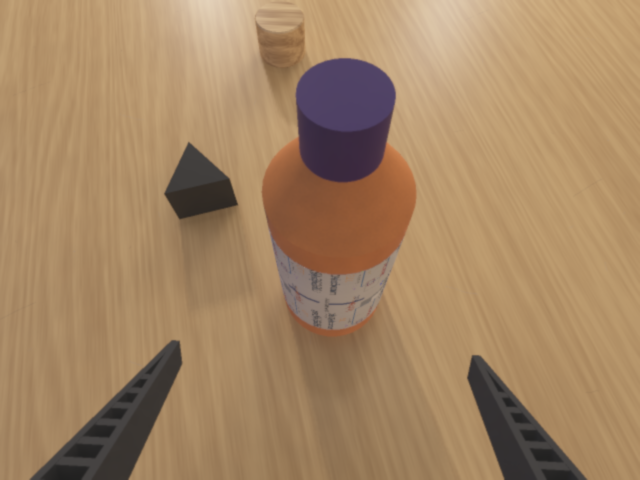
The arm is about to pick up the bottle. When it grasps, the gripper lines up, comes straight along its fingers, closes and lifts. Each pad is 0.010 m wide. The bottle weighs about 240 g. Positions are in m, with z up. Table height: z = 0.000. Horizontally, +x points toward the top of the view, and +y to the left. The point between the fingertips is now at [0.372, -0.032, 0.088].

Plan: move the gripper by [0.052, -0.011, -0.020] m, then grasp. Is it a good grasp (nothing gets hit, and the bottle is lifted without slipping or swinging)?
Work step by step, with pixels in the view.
Open fingertips: [235, 247] and [462, 257]
Their height above the table: 0.068 m
Way in: clear.
The fingers overlap it by 0.032 m from their tips.
Width at the pads: 0.057 m
Once gripped, the pads press on it about 10° from head-on.
Weight: about 240 g
Center of mass: [335, 240]
The pads can hold that.
Answer: Yes

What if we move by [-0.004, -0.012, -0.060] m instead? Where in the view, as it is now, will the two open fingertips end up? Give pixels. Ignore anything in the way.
[242, 387] and [457, 398]

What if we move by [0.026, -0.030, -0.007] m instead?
[269, 291] and [527, 303]

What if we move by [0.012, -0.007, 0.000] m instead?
[204, 319] and [482, 333]

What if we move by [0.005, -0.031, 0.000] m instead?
[268, 339] and [553, 353]
